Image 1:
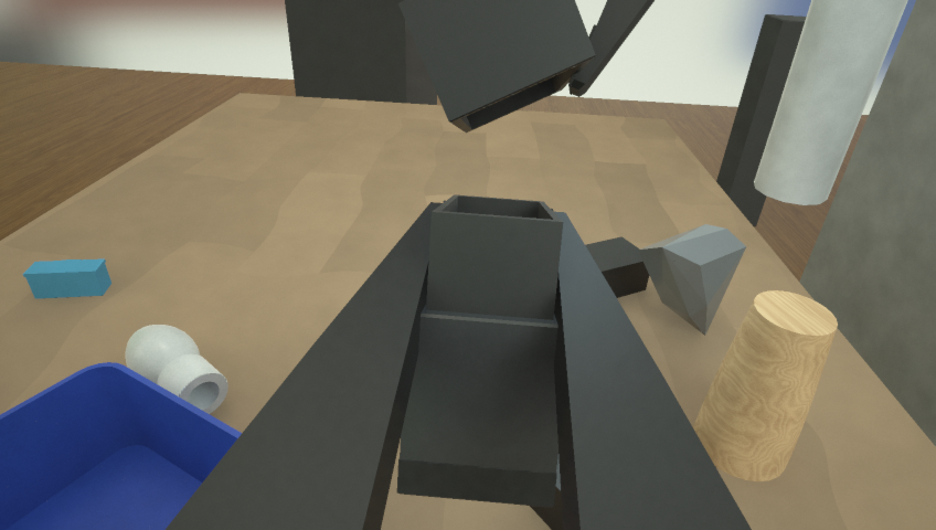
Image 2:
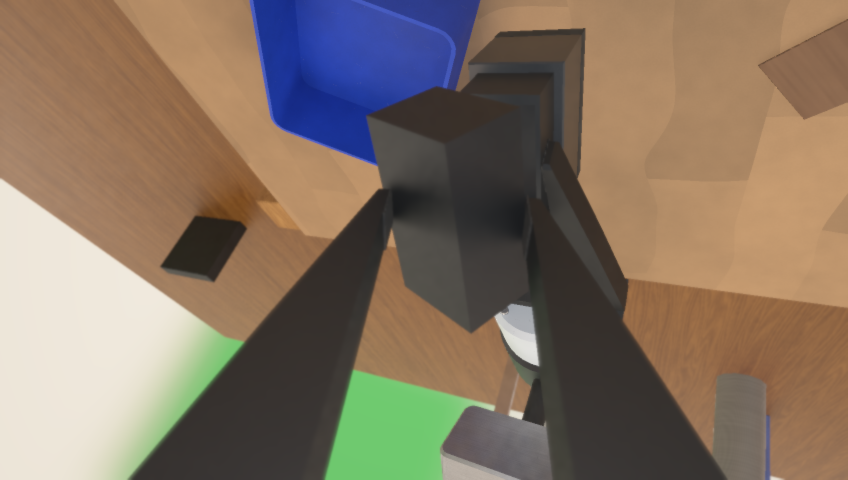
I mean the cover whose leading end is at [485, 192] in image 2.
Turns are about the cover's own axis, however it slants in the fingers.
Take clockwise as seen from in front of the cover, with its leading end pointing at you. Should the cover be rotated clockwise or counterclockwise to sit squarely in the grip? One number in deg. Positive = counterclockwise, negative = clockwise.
14
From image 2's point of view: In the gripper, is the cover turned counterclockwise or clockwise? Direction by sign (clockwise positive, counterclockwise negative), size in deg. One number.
-14
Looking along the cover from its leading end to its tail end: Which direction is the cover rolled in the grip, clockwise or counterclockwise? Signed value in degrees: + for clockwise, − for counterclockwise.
14
